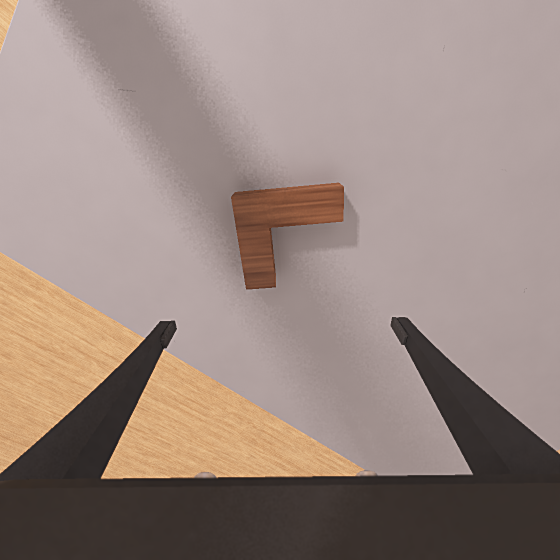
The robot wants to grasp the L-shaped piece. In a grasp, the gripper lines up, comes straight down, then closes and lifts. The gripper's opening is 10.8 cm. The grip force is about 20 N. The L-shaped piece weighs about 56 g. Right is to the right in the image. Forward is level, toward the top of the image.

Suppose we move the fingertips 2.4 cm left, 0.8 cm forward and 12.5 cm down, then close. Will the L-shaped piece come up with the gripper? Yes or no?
Yes

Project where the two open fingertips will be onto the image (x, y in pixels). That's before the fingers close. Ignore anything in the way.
(194, 232) and (316, 230)
